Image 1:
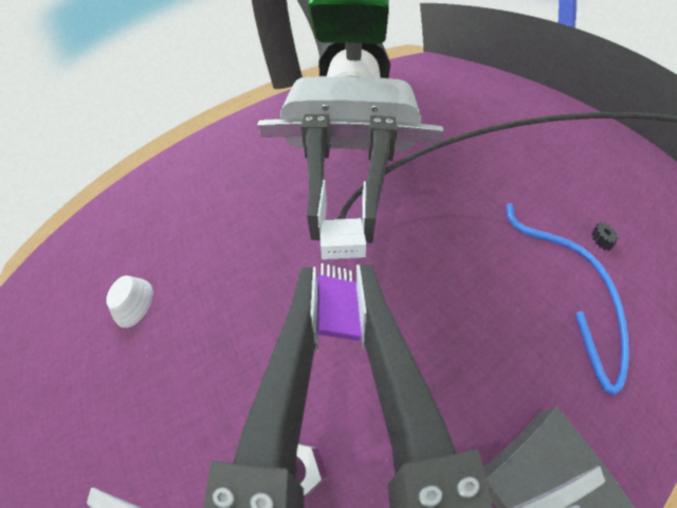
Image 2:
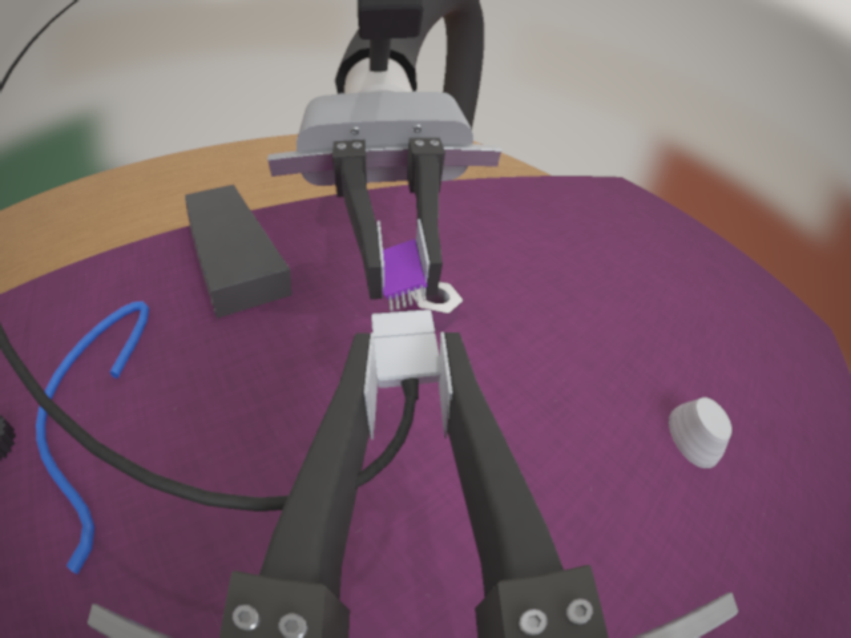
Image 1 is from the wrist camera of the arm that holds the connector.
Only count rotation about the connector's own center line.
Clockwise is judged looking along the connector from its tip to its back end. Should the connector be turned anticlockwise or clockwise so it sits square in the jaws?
clockwise
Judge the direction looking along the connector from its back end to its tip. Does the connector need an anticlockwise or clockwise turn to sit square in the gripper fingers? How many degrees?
anticlockwise, 21.5 deg
